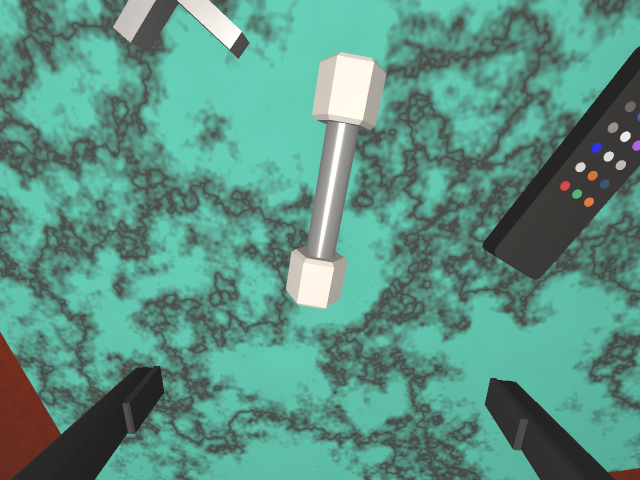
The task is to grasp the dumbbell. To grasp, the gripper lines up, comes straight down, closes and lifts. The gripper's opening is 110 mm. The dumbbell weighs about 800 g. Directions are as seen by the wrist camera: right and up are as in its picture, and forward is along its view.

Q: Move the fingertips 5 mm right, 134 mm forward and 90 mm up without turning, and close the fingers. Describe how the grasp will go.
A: It's held firmly, and lifts cleanly.

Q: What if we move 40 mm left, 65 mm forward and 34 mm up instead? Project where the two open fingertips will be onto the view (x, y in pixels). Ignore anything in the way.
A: (154, 263) and (348, 269)

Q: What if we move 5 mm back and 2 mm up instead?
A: (152, 380) and (495, 393)
